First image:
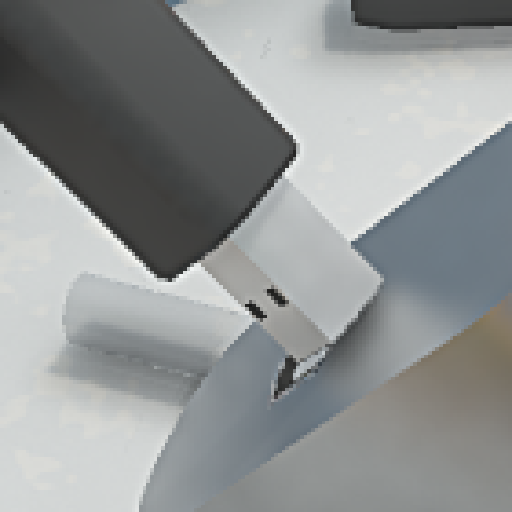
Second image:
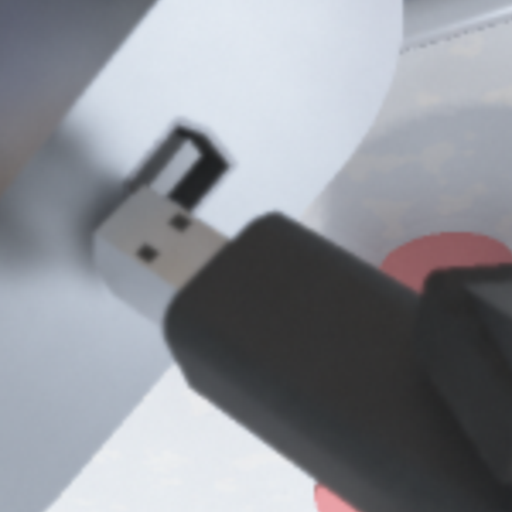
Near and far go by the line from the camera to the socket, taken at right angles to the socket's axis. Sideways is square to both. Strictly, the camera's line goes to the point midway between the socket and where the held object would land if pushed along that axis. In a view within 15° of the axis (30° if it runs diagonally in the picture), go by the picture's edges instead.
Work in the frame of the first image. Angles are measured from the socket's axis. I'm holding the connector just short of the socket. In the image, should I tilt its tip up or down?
Up
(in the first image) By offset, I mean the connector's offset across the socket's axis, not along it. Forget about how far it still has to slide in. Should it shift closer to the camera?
No
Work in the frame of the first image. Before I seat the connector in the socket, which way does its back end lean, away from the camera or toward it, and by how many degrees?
Away from the camera, by 5 degrees.
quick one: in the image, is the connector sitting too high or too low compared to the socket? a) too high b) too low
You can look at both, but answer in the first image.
a
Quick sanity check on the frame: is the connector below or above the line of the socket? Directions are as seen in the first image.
Above
